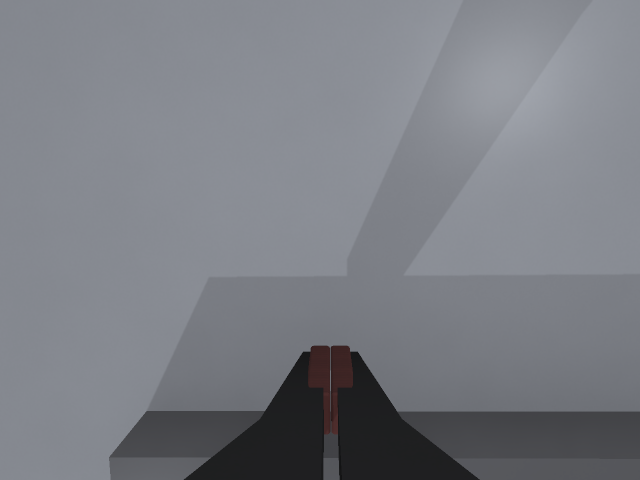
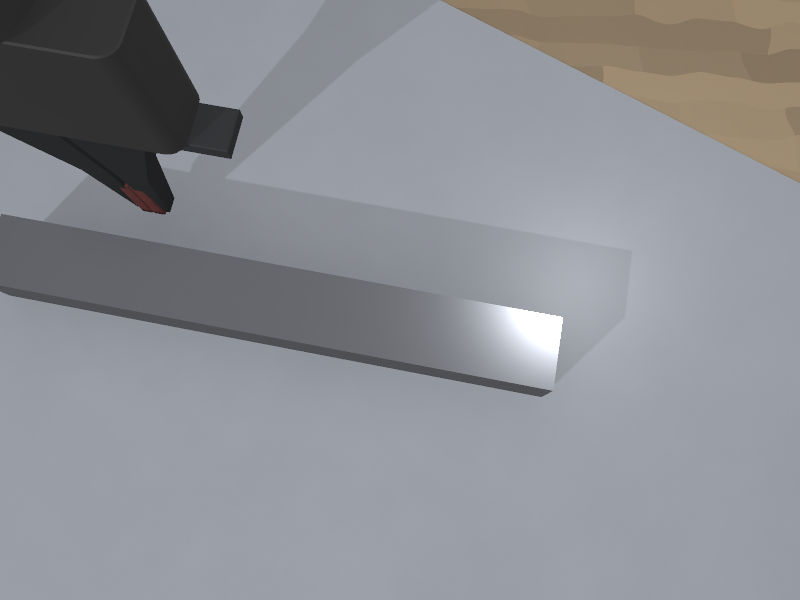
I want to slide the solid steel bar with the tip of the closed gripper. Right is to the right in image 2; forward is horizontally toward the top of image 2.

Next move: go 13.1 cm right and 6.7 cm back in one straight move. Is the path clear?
No
